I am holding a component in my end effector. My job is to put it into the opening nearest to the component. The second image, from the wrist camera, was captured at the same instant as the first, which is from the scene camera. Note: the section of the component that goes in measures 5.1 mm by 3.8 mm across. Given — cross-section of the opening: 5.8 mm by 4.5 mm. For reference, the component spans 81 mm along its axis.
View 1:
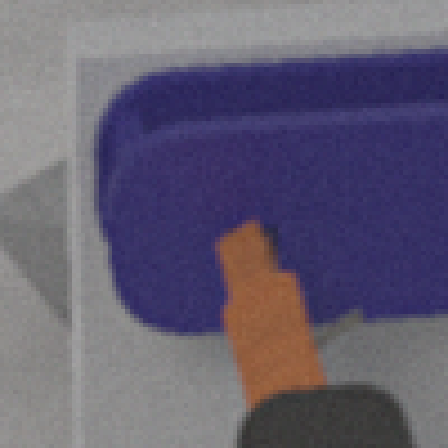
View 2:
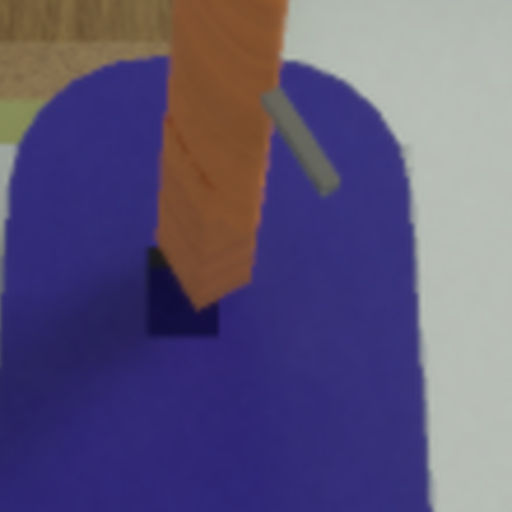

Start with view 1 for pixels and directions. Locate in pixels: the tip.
[243, 242]
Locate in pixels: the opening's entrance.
[251, 245]
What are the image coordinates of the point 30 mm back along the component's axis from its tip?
[280, 371]
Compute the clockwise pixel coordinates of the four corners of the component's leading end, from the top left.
[215, 242], [254, 219], [270, 243], [232, 266]
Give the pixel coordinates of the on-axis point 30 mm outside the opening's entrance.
[291, 383]
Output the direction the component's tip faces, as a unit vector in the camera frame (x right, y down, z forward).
[-0.09, -0.62, 0.78]
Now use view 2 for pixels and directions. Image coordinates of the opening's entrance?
[182, 291]
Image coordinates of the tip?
[202, 263]
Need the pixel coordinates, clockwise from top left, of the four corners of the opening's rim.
[147, 247], [218, 247], [219, 337], [145, 337]
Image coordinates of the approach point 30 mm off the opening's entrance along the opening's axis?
[179, 49]
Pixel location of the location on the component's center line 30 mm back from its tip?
[227, 9]
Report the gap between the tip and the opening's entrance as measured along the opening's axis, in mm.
1.5 mm
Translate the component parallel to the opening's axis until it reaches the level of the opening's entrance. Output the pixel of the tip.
[202, 273]
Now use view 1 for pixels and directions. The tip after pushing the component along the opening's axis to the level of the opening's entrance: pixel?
[241, 236]
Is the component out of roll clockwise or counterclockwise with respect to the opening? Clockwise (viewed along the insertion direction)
Counterclockwise
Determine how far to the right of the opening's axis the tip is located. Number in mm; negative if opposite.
-0.9
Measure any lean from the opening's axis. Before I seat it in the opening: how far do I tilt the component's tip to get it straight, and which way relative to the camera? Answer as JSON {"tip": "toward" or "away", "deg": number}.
{"tip": "toward", "deg": 2.5}
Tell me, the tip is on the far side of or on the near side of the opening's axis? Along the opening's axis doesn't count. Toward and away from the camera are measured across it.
Near side
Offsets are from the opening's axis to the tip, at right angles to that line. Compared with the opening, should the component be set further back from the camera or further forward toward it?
Further back
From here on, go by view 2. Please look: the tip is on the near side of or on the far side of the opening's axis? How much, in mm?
Far side, 1.2 mm
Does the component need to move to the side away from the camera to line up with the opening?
No
